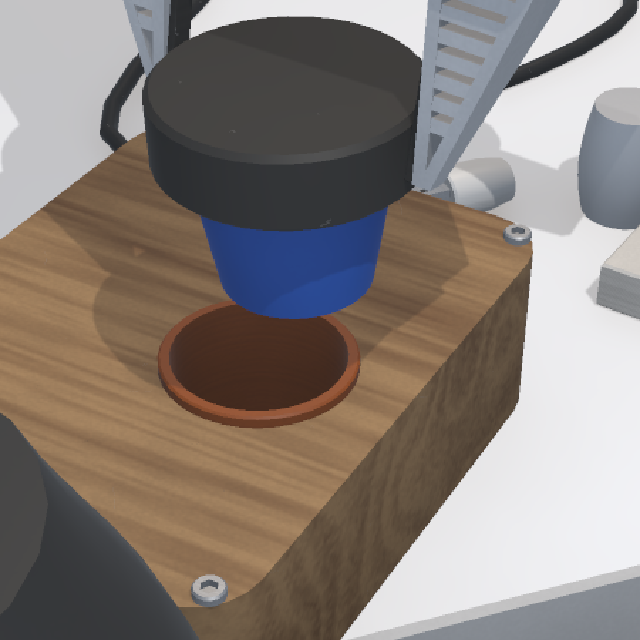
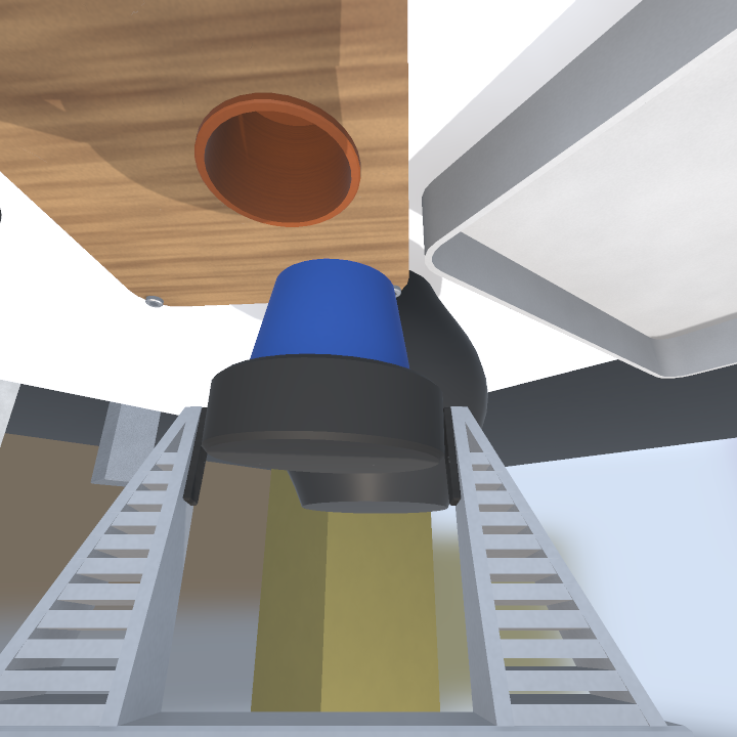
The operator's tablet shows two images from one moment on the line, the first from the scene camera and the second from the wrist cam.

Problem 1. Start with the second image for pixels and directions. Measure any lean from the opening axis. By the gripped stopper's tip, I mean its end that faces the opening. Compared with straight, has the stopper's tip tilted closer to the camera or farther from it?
Closer to the camera.
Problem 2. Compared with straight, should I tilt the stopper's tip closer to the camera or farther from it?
Farther from the camera.
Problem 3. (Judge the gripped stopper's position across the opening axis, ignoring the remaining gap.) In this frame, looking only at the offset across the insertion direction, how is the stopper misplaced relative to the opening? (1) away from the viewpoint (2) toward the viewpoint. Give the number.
1
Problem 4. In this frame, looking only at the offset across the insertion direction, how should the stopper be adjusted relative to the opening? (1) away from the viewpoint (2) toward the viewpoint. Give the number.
2
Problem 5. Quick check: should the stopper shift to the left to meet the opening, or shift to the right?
It should shift to the left.
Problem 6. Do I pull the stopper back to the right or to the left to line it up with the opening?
left
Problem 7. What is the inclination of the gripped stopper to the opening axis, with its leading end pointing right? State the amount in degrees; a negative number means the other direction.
1
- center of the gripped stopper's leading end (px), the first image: (297, 272)
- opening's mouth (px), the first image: (259, 354)
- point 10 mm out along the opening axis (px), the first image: (258, 309)
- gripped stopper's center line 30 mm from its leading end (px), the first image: (289, 114)
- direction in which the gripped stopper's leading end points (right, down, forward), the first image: [0.01, 0.77, 0.64]
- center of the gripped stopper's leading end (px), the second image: (335, 291)
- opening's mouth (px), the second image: (279, 175)
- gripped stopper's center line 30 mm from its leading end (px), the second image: (326, 429)
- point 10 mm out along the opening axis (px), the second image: (275, 210)
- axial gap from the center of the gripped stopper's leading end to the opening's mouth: 26.6 mm
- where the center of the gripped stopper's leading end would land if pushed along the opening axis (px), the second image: (338, 195)
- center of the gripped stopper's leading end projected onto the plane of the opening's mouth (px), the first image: (297, 398)
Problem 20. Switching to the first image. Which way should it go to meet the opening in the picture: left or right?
Left
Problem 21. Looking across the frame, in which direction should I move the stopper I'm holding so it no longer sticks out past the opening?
To the left.
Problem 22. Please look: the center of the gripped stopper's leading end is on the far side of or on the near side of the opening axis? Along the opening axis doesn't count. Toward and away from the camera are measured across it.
near side
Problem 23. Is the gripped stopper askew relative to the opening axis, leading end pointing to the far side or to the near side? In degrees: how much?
far side, 1°
